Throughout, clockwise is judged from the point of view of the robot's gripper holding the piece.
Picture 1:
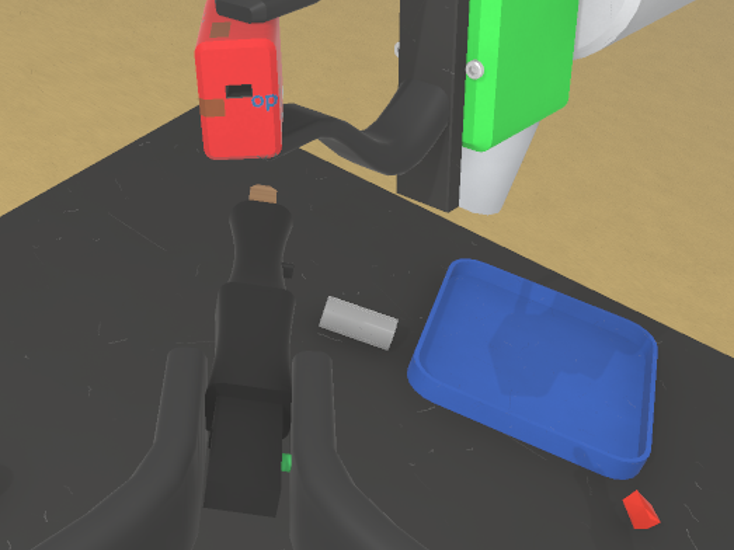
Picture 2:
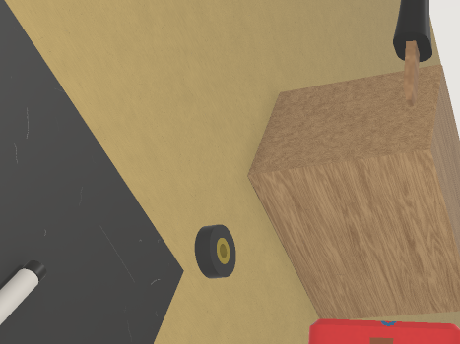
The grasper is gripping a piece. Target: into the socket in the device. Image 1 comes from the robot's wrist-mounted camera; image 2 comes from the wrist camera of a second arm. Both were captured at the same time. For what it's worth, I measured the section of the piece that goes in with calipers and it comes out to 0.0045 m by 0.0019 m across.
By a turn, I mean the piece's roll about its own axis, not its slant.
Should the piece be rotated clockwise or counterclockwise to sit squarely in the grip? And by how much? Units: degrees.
7° counterclockwise

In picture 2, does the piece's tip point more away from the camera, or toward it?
toward
